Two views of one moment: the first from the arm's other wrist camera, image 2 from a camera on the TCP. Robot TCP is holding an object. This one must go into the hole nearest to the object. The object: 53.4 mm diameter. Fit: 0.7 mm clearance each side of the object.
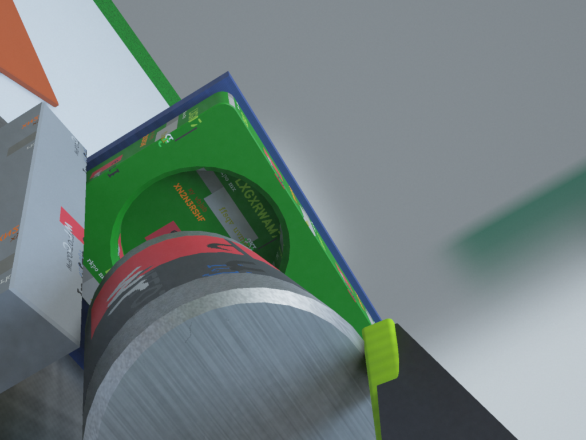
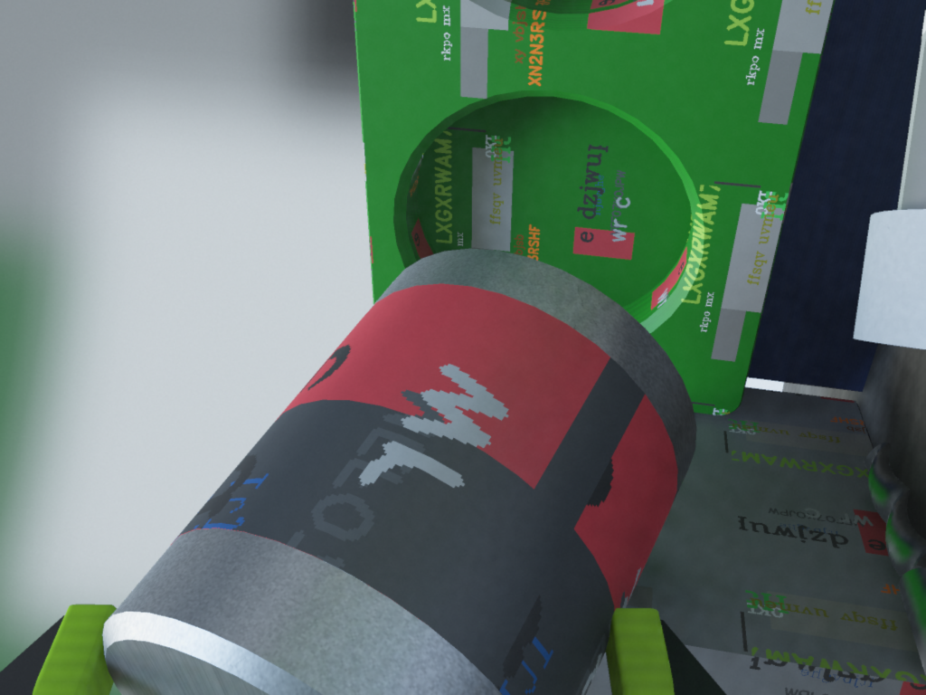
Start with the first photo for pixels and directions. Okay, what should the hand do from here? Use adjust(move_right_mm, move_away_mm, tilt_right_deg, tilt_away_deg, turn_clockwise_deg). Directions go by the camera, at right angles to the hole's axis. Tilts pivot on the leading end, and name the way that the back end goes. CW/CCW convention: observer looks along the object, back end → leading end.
adjust(3.3, -2.4, -9, 16, 0)

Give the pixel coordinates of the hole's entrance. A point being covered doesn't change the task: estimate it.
[201, 251]

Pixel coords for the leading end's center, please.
[188, 327]

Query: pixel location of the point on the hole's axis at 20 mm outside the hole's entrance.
[201, 279]

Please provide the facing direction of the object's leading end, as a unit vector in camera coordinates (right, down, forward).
[-0.30, -0.13, 0.94]

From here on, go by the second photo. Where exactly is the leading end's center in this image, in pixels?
[533, 381]

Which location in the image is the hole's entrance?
[544, 237]

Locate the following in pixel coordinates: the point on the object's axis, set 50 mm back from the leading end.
[365, 646]

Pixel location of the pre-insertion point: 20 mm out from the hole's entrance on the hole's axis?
[528, 297]

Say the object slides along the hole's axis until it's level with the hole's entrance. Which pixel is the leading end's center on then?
[565, 239]

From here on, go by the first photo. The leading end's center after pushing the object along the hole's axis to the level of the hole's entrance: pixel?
[191, 257]
